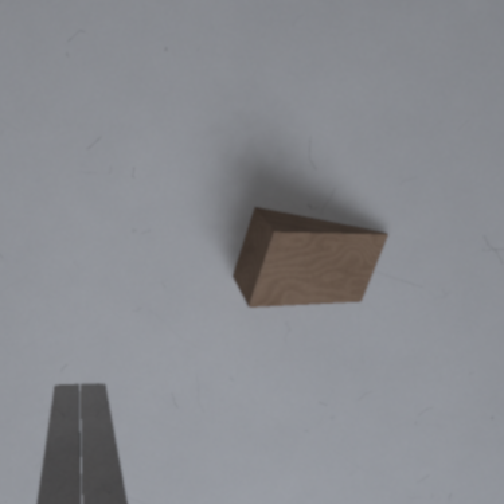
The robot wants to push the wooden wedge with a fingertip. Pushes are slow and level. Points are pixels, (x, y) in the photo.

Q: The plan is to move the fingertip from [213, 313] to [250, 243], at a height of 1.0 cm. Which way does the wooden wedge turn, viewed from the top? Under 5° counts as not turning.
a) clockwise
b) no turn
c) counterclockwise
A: a

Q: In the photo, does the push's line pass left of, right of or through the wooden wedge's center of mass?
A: Left of it

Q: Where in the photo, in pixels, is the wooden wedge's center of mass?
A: [297, 260]

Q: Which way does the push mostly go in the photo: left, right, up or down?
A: up
